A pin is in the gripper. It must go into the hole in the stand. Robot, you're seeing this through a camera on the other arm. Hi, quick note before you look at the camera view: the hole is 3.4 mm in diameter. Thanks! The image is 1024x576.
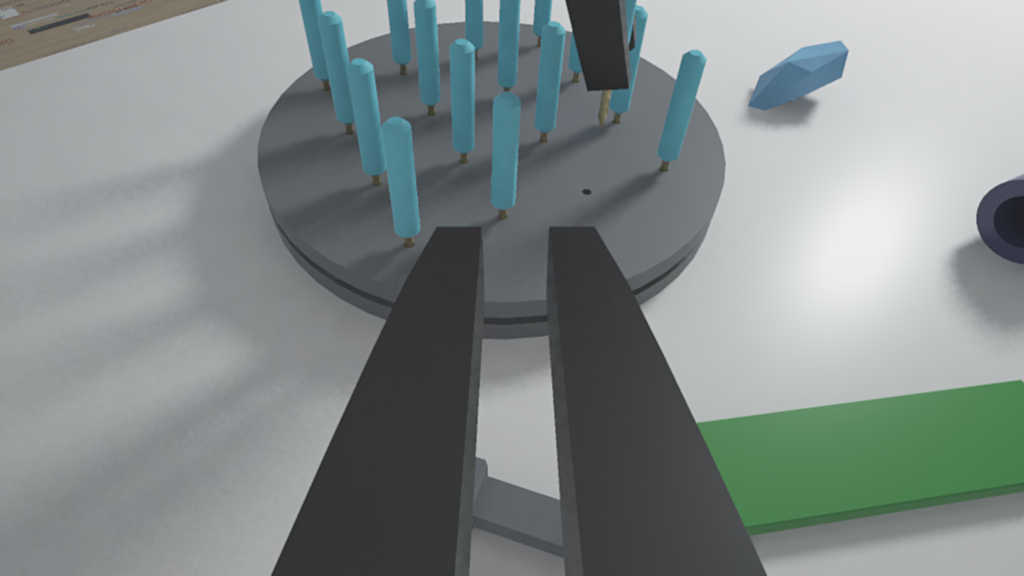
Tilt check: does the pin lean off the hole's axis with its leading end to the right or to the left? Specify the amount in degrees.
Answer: 0°

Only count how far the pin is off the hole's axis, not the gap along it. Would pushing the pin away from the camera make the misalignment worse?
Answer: No

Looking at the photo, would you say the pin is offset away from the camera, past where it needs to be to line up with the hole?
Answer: No

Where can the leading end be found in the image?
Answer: (600, 127)

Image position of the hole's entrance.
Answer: (586, 191)

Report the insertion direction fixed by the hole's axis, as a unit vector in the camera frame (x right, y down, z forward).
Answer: [-0.04, 0.66, 0.75]

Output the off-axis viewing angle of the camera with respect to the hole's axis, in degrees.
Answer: 51°

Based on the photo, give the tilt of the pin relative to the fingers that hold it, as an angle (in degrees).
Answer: 18°

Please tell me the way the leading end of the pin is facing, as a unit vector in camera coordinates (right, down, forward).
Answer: [-0.04, 0.66, 0.75]

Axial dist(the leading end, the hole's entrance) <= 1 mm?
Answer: no

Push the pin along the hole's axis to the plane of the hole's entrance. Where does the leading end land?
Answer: (589, 193)

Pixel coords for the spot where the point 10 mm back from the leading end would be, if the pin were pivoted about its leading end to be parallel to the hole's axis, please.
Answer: (605, 99)
